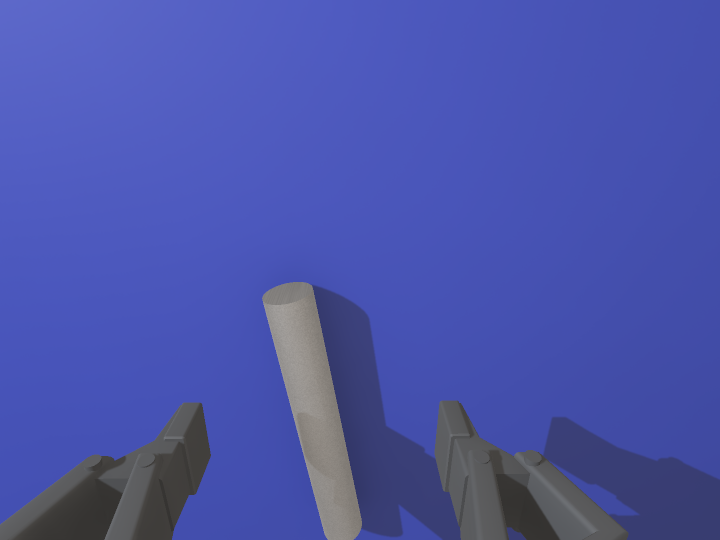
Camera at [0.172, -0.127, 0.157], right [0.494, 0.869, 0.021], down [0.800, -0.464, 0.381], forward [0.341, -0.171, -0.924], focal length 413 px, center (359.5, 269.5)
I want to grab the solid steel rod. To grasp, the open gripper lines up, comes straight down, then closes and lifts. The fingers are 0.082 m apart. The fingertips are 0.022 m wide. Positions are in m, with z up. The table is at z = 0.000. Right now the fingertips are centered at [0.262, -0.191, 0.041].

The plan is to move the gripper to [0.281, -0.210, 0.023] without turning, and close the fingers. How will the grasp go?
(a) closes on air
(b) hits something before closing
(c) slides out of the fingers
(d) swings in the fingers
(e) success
a
